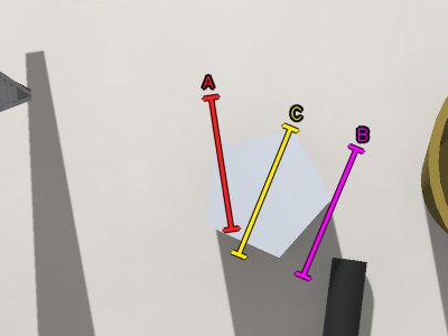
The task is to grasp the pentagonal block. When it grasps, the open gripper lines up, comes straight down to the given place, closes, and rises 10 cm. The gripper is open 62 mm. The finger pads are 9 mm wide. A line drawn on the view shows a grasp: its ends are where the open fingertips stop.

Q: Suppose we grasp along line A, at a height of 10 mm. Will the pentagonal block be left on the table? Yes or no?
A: Yes
